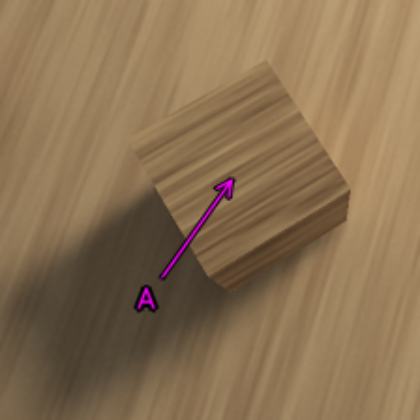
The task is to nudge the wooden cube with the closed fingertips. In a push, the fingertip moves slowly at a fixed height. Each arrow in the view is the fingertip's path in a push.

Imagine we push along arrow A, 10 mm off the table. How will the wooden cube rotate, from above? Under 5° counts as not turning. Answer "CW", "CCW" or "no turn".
CW
